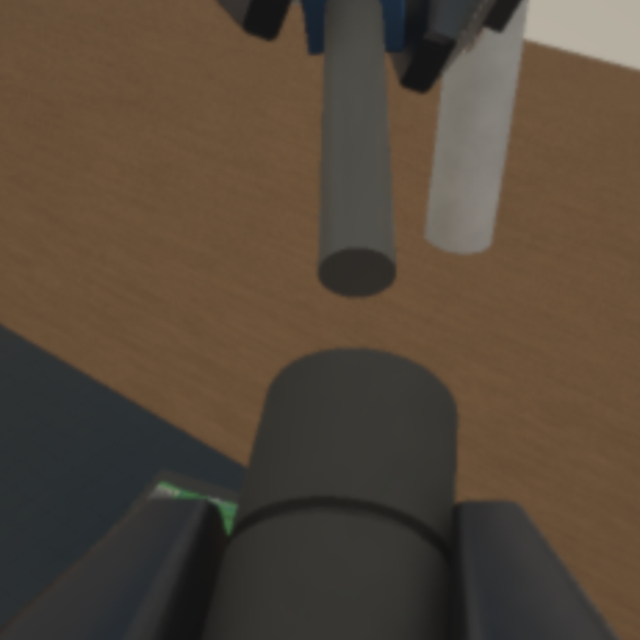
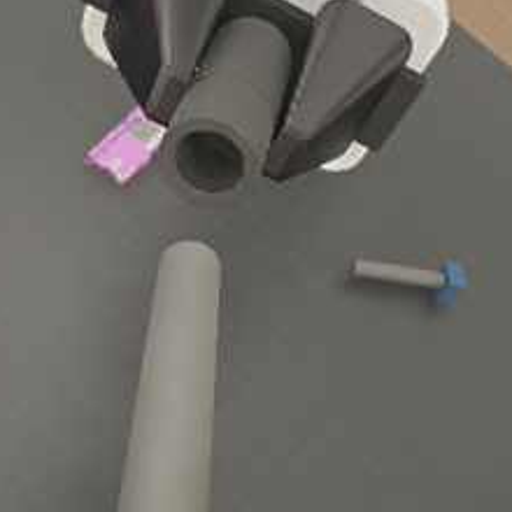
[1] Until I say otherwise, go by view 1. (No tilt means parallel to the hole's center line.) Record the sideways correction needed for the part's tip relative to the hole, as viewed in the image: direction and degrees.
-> Left, 8.3°
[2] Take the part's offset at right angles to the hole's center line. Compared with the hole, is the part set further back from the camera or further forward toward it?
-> Further back
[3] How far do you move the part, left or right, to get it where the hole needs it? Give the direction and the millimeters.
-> 3.3 mm right
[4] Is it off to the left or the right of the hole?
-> left
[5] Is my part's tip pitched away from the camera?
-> Yes.
